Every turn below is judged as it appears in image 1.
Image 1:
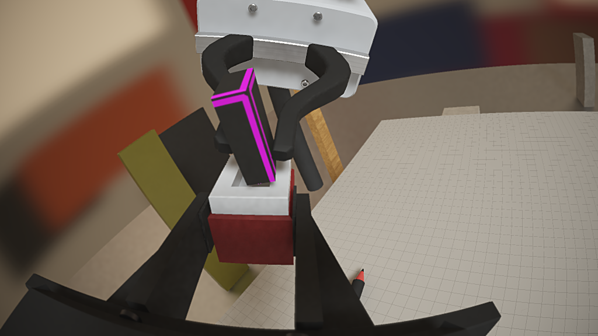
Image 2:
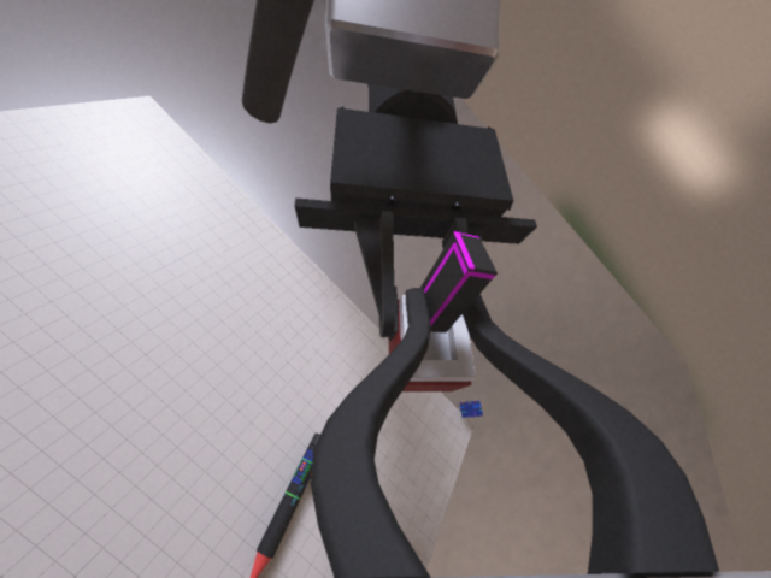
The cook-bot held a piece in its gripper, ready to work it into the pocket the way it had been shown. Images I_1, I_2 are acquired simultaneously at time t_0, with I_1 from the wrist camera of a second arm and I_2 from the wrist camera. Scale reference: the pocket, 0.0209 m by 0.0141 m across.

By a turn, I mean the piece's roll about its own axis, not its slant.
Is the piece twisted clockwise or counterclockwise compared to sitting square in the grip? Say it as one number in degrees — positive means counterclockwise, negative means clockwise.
5.0
